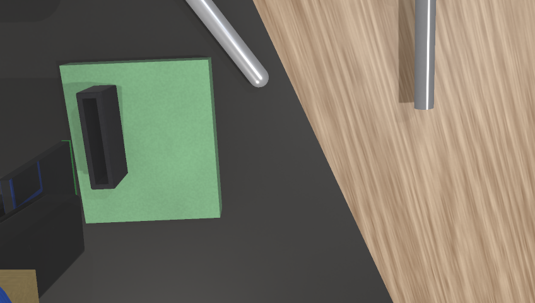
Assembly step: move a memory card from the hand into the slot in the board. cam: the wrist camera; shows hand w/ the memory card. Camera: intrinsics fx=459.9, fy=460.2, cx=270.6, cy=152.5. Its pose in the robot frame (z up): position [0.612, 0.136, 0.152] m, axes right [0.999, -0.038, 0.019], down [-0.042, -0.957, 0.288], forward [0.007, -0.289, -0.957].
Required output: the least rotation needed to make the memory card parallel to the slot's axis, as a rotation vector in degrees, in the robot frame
[1, -2, 0]
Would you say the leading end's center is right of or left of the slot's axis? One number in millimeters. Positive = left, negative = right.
+2.7
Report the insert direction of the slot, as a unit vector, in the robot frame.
[0.00, 0.00, -1.00]
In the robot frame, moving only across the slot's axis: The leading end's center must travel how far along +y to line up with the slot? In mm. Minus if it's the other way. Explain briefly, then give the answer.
Move right ≈ 2.7 mm, along [1.00, -0.04, 0.00]
Move down in the image ≈ -7.7 mm, along [-0.04, -1.00, 0.00]
y: 2.7 × -0.04 + -7.7 × -1.0 = 7.6 mm
Answer: +7.6
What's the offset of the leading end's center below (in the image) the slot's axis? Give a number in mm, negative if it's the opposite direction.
+7.7
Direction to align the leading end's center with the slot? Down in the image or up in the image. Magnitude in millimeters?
7.7 mm up
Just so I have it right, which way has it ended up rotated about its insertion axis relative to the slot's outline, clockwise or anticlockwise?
Clockwise
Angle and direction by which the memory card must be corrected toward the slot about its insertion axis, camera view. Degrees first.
2° counterclockwise
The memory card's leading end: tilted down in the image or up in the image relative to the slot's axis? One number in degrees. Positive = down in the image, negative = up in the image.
+1
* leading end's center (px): (72, 183)
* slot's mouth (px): (95, 142)
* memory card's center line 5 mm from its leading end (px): (64, 190)
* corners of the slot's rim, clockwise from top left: (82, 98), (96, 98), (108, 184), (95, 184)
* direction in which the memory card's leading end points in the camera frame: [-0.05, -0.27, 0.96]
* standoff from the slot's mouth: 13.1 mm
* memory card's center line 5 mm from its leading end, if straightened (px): (64, 190)
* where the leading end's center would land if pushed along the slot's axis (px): (89, 167)
